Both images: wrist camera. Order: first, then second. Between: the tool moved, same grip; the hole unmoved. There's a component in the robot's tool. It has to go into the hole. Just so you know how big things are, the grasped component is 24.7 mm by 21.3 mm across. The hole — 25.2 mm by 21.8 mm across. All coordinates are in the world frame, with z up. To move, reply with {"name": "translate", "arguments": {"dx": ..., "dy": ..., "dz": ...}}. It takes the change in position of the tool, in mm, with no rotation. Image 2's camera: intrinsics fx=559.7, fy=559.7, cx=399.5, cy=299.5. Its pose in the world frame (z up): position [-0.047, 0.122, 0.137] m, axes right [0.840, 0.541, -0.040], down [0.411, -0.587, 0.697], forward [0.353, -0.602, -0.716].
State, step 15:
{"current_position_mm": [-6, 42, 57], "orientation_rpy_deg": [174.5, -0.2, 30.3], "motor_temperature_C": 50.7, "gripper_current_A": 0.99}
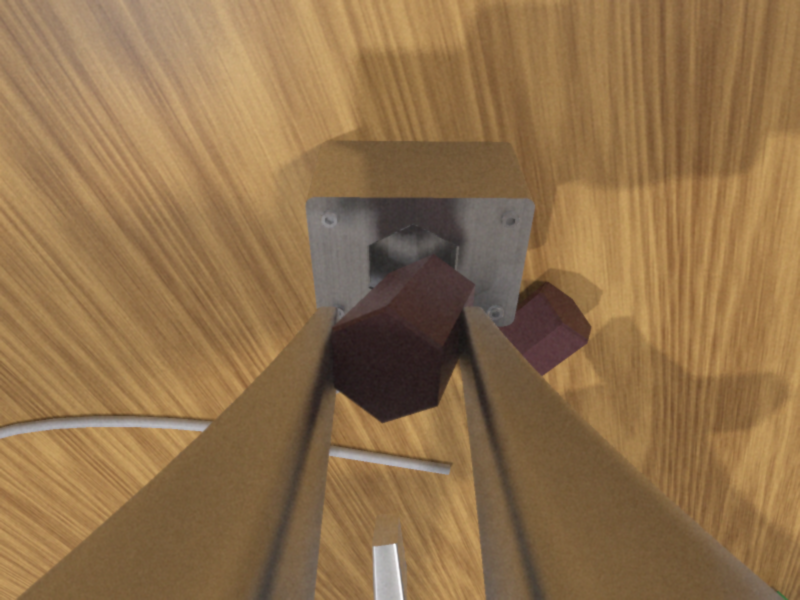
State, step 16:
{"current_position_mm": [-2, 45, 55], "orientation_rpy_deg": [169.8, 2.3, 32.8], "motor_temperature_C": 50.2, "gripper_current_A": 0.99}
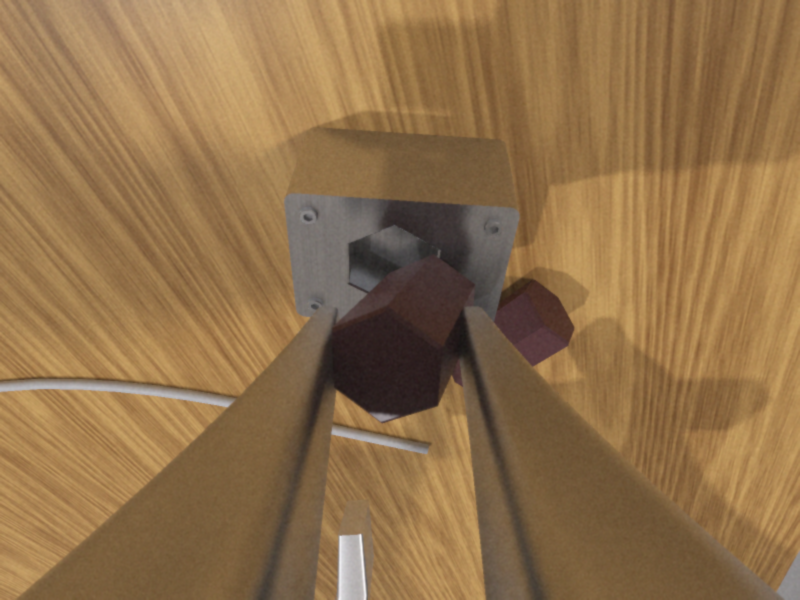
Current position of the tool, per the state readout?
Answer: [-2, 45, 55]
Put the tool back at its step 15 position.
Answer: {"name": "translate", "arguments": {"dx": -4, "dy": -3, "dz": 2}}
